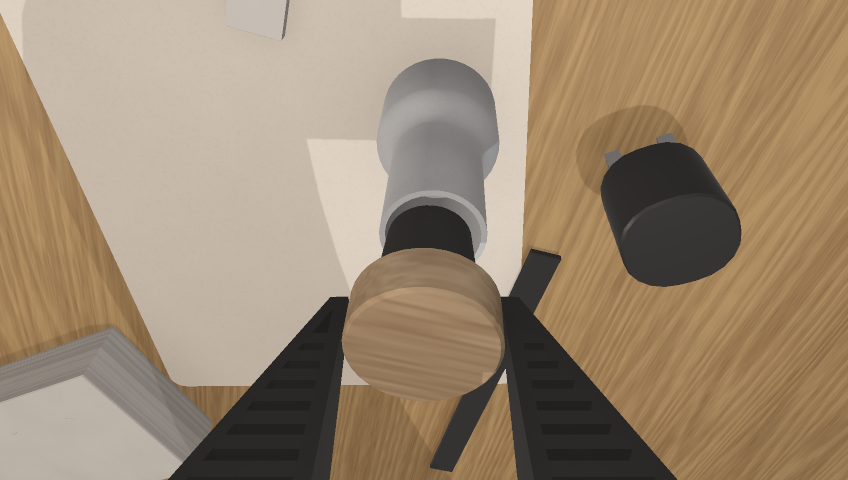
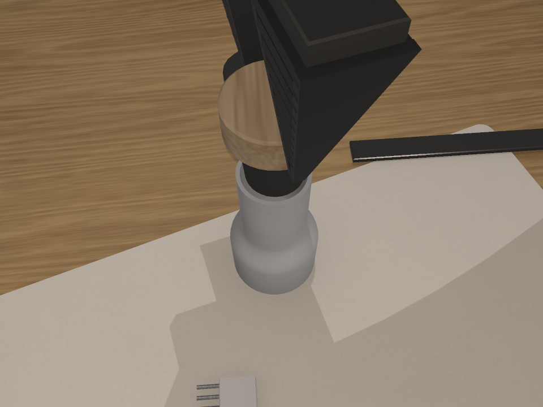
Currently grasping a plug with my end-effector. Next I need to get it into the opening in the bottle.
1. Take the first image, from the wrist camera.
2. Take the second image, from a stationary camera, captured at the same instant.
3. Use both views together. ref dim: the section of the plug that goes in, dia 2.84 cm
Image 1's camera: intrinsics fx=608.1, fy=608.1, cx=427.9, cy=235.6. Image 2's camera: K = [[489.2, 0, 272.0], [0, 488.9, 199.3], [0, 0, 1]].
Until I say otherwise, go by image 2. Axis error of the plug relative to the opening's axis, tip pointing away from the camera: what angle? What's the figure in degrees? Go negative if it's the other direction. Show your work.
Tip at (274, 171)
30 mm back along its center line: (274, 125)
If it were straight, that would be at (274, 125)
The difference has a component of 0.0 px closer to the camera
At about 2.11 px/mm, that's 0.0 / 2.11 = 0.0 mm
Its back end leans asin(0.0 / 30) = 0° that way
Answer: 0
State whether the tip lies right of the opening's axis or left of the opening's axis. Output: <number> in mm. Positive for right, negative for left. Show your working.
Tip at (274, 171), opening at (273, 172)
Gap along the axis ≈ 2.1 mm
Pushed straight in, it lands at (274, 174)
Its miss has a component of 0.9 px right
Scale that way ≈ 2.34 px/mm
Offset = 0.9 / 2.34 = 0.4 mm
Answer: 0.4
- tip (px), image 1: (429, 240)
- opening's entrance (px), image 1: (433, 236)
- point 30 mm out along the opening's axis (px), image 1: (429, 303)
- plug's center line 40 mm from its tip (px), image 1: (423, 337)
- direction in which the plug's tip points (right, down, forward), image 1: [0.04, -0.60, 0.80]
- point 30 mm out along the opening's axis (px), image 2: (273, 127)
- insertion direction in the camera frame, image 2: [0.01, 0.51, 0.86]
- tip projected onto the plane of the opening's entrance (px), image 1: (429, 236)
